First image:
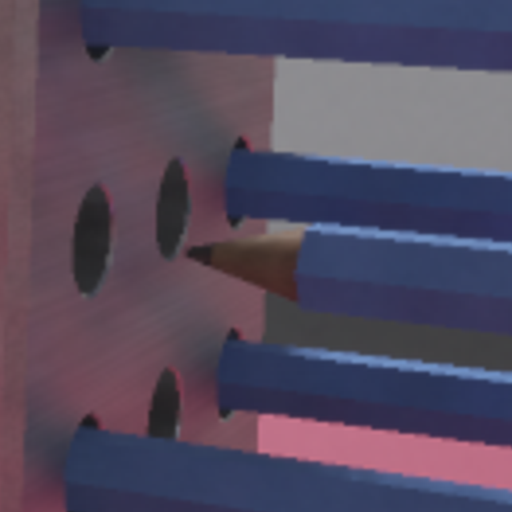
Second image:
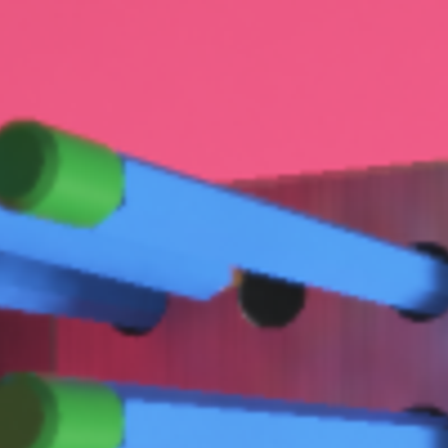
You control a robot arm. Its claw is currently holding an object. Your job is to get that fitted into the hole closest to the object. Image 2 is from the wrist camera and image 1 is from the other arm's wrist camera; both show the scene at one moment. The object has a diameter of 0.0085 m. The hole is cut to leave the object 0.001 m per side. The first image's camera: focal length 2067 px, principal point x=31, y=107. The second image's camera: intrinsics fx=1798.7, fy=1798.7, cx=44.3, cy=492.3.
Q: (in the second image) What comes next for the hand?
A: It's lined up and straight, so slide it straight in.
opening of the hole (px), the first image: x=94, y=240
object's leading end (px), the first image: x=186, y=252
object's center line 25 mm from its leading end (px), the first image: x=451, y=282
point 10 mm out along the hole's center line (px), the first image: x=193, y=251
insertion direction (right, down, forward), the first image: [-0.92, -0.07, 0.39]
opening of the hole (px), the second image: x=272, y=291
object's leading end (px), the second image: x=243, y=279
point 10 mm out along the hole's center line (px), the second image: x=242, y=284
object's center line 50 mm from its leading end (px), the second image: x=59, y=228
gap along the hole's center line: 10 mm
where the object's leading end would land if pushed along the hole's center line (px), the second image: x=271, y=286
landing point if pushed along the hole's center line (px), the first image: x=91, y=242
